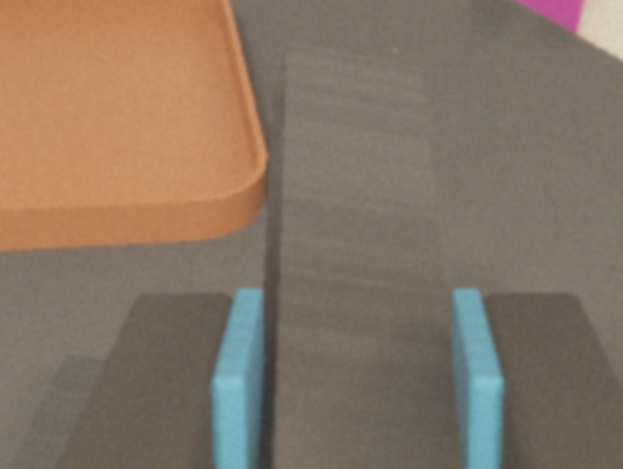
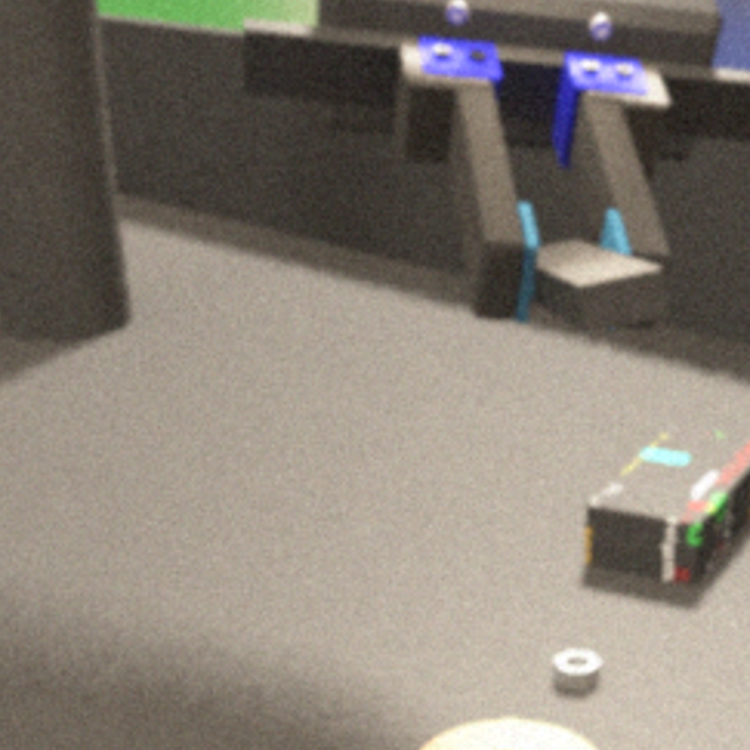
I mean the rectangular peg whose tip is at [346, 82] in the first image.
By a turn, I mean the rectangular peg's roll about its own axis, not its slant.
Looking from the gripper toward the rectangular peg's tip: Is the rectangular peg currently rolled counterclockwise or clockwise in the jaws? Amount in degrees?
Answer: clockwise, 15°

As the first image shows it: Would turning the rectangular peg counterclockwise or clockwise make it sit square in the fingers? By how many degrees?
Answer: counterclockwise, 15°

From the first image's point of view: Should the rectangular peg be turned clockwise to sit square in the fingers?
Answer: no
